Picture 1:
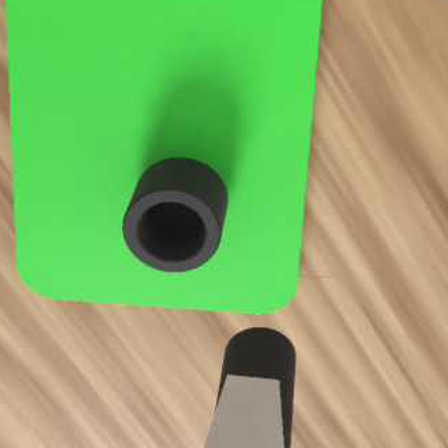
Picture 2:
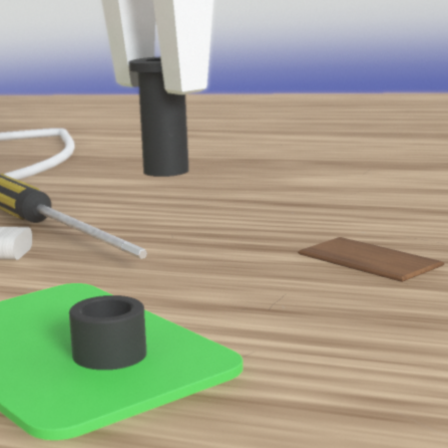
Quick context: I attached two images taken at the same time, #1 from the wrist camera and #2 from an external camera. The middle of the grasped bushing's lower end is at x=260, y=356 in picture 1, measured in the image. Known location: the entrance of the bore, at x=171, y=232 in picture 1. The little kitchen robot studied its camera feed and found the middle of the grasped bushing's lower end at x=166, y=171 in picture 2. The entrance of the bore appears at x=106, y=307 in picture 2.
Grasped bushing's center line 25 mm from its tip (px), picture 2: x=160, y=65
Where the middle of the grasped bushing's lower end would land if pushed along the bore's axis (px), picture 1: x=272, y=246
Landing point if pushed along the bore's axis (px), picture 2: x=172, y=290

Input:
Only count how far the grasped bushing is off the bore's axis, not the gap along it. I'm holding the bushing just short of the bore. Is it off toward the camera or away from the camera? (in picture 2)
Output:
It's off away from the camera.
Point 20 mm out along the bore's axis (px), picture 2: x=100, y=225
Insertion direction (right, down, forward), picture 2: [0.06, 0.97, 0.23]
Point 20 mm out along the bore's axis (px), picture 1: x=151, y=300

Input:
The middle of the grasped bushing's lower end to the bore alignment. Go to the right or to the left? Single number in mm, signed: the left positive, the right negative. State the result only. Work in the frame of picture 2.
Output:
16

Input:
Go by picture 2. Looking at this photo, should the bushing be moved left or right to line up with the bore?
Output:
It should be moved left.
